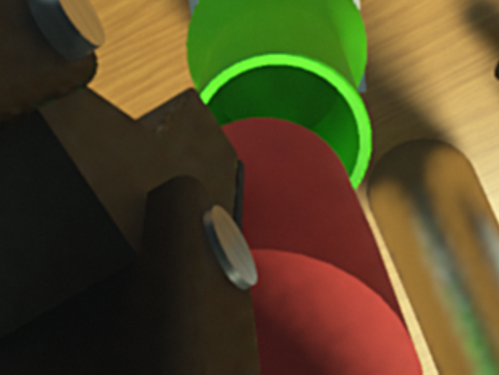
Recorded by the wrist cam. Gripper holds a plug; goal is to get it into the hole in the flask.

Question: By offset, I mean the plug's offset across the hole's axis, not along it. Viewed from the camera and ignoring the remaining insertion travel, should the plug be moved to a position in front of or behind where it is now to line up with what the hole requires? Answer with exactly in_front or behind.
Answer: behind

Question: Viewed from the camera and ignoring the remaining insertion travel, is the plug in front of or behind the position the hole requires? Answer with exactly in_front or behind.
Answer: in_front

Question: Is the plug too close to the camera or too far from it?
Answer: Too close

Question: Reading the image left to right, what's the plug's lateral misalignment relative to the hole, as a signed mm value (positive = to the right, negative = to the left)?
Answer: -2.0 mm
